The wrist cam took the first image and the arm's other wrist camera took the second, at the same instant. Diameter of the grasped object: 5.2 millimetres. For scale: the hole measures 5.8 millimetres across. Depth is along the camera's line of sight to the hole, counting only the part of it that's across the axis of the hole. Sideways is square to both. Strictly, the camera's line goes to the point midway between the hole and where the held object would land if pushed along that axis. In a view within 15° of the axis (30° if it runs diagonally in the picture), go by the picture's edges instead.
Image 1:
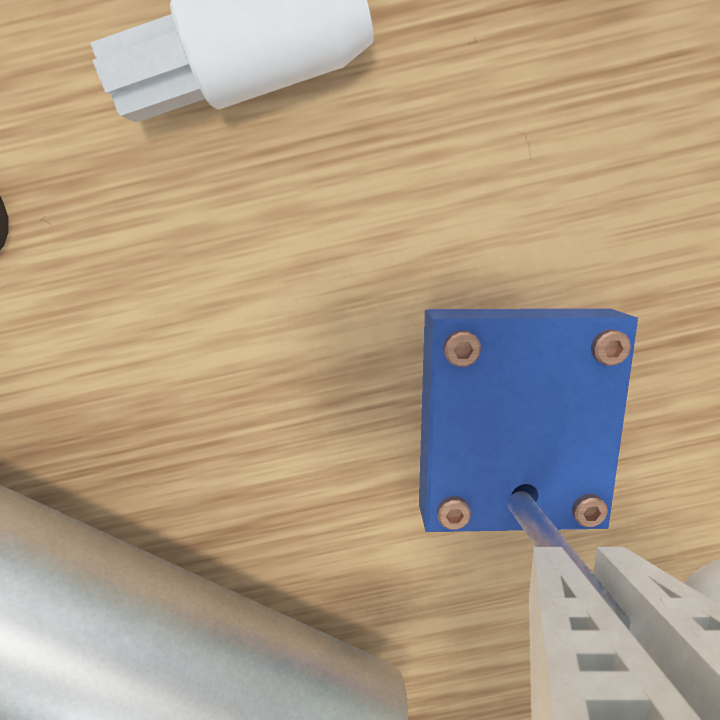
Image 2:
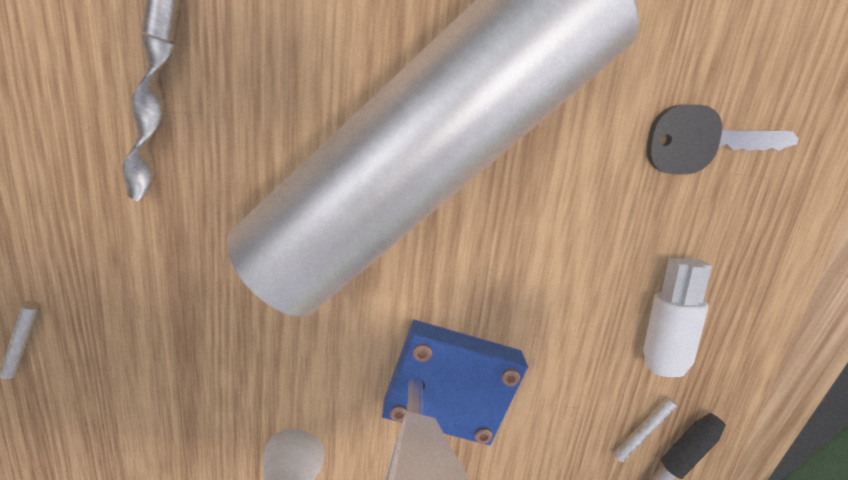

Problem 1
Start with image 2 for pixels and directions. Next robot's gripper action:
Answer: Swing the grasped object's back end 4 deg closer to the camera, pivoting on its tip. Move the grasped object 0.8 mm right and 1.4 mm farther from the camera. Then guide it straight in.
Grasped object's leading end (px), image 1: [519, 502]
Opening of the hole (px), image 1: [524, 496]
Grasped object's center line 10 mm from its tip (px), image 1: [540, 529]
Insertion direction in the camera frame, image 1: [-0.03, -0.26, 0.96]
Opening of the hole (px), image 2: [417, 385]
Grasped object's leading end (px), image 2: [415, 383]
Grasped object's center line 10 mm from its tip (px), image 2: [415, 402]
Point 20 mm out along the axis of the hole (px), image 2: [417, 424]
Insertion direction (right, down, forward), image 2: [-0.02, -0.30, 0.95]
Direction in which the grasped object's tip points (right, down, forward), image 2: [0.00, -0.37, 0.93]
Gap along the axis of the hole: 0.3 mm
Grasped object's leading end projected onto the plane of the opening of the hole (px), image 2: [415, 382]
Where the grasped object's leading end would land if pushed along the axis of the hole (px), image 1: [519, 501]
